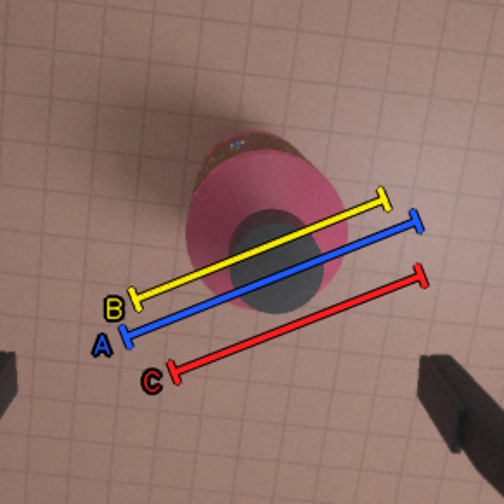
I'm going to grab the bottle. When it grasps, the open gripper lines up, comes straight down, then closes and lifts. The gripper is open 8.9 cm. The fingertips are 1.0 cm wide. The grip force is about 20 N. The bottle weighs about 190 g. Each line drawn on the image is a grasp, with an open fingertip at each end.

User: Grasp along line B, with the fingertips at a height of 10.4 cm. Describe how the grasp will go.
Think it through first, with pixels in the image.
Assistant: Open fingertips: (135, 299) and (384, 199)
Way in: clear.
The fingers overlap it by 2.1 cm from their tips.
Width at the pads: 2.8 cm
Once gripped, the pads press on it about 20° from head-on.
Weight: about 190 g
Center of mass: (260, 211), 0.1 cm horizontally from the middle of where it's gripped
The pads can hold that.
Answer: It's held firmly, and lifts cleanly.
